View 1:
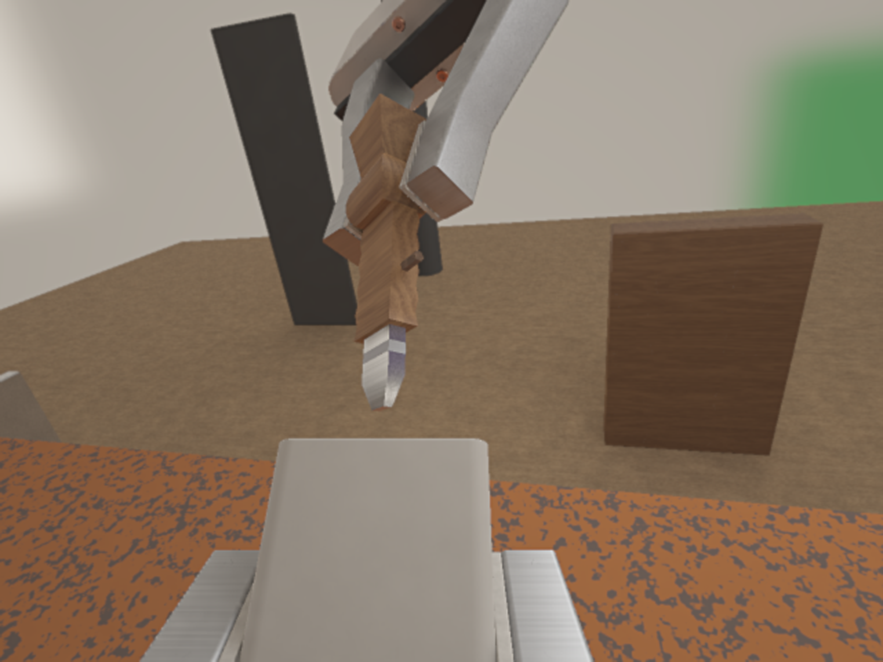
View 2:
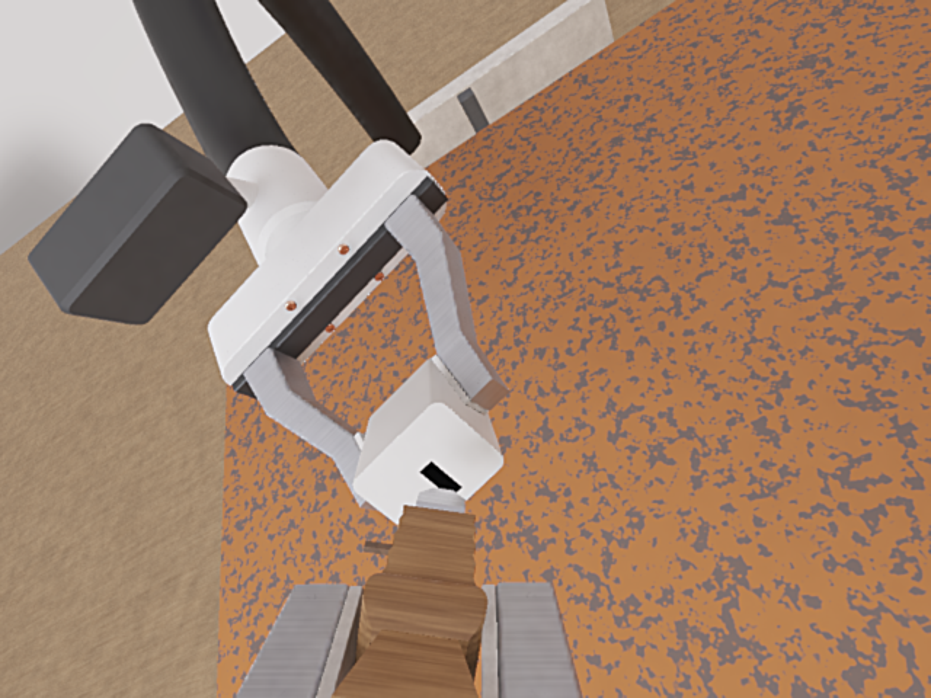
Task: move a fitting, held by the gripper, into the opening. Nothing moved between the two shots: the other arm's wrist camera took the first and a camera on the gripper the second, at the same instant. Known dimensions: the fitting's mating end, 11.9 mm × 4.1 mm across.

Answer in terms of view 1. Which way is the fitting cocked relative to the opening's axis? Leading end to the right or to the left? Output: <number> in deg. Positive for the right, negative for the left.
+1.9
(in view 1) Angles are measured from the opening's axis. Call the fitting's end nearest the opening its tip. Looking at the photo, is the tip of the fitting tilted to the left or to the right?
To the right.
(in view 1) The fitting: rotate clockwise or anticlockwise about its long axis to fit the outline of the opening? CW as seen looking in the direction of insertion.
clockwise
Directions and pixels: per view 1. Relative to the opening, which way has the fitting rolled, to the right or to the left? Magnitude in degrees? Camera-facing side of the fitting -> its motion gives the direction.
right, 36.3°
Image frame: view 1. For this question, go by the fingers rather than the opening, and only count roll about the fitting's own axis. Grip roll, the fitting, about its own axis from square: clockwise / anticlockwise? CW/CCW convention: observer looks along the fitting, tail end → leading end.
clockwise
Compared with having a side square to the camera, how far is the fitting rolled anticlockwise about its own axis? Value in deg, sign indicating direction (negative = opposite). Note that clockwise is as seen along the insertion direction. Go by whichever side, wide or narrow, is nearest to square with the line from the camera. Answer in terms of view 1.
+28.1
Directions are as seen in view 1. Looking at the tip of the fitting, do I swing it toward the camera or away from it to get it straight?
Toward
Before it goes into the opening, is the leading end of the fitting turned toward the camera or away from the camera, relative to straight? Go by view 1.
away
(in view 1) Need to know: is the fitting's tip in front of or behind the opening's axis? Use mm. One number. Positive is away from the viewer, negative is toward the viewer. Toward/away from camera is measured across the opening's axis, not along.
-1.8
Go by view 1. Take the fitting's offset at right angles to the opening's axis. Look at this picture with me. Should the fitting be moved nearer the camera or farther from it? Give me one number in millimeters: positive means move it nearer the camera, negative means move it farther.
-1.8 mm
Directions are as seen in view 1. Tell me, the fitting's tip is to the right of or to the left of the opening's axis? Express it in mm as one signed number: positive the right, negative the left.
-2.3
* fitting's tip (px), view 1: (381, 408)
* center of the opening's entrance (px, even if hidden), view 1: (388, 466)
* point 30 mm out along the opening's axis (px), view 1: (396, 340)
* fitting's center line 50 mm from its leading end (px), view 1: (389, 213)
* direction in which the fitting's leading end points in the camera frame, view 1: [0.01, 0.94, -0.35]
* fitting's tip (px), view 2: (442, 492)
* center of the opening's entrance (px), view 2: (441, 479)
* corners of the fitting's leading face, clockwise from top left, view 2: (433, 487), (453, 490), (452, 497), (432, 494)
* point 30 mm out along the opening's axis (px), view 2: (446, 544)
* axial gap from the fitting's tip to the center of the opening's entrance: 11.9 mm
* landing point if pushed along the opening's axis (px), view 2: (440, 470)
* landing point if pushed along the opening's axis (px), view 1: (377, 463)
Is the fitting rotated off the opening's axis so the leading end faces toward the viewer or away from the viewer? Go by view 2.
away
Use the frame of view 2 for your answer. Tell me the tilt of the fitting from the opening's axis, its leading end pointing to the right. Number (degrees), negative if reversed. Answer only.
+5.7
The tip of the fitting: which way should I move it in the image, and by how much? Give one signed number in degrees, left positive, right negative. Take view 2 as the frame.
5.7°
